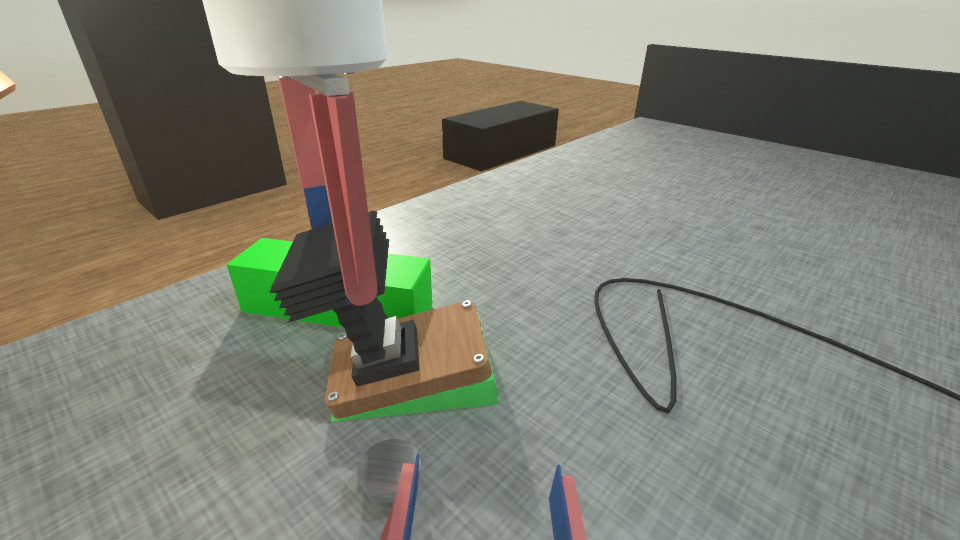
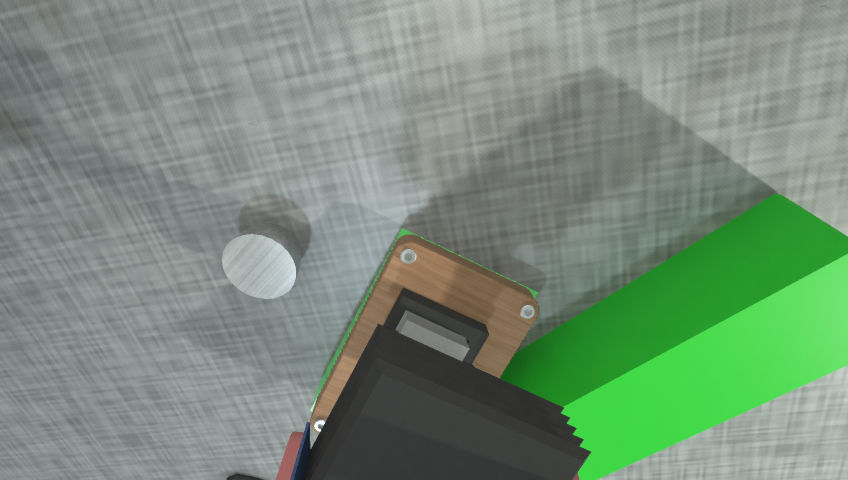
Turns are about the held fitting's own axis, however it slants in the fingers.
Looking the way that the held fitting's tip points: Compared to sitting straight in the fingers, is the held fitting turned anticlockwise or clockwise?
Clockwise
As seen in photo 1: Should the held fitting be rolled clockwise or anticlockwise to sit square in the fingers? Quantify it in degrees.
22 degrees anticlockwise
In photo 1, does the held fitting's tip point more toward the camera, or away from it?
Away
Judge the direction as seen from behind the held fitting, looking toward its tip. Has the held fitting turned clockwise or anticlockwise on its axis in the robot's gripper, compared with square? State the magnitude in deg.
22 degrees clockwise
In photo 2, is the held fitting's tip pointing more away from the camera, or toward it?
Away
